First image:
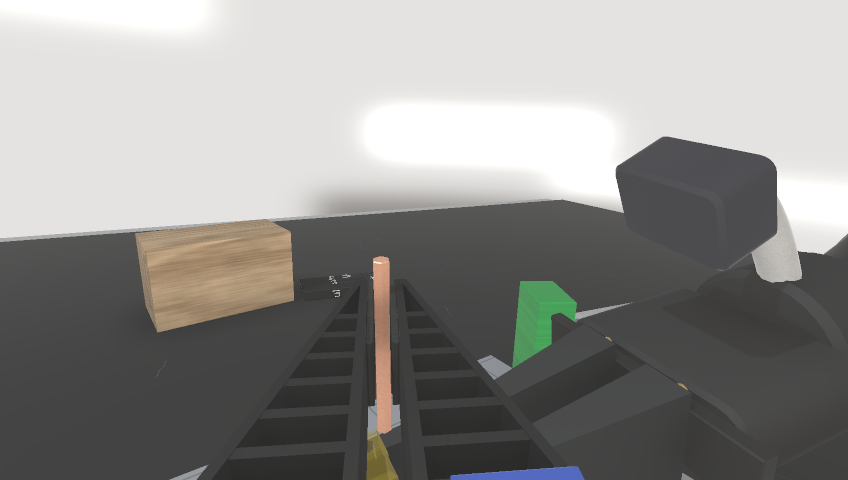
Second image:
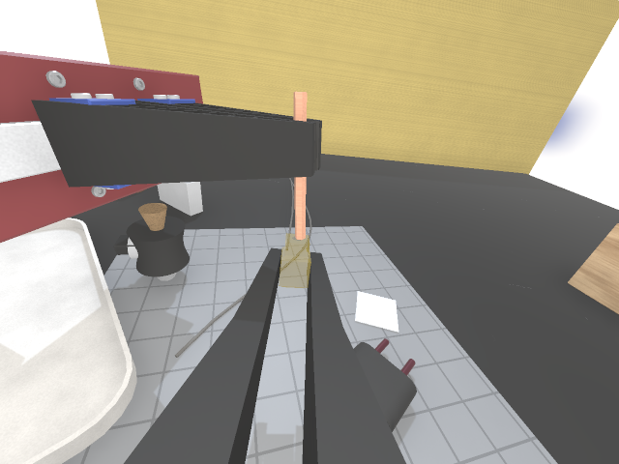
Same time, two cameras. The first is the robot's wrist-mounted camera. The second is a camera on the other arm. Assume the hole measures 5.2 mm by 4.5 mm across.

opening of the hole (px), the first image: [365, 446]
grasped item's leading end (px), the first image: [384, 428]
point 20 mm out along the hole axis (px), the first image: [355, 389]
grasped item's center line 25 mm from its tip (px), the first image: [382, 359]
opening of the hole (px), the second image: [297, 238]
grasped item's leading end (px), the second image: [300, 237]
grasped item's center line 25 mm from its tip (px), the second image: [300, 181]
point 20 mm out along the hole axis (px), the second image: [302, 196]
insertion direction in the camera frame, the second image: [-0.11, 0.92, 0.38]
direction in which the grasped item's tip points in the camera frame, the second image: [-0.02, 0.89, 0.46]
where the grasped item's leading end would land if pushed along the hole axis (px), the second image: [299, 244]
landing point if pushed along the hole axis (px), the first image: [385, 436]

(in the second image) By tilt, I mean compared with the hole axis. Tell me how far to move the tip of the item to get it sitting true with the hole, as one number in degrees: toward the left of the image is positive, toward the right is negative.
5.5°

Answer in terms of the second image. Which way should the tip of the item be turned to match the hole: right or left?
Left

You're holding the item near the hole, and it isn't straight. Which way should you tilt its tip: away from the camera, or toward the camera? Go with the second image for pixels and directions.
toward

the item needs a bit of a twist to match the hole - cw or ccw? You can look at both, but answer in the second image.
ccw

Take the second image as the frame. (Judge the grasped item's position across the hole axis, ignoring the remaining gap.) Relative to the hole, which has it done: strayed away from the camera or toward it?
toward
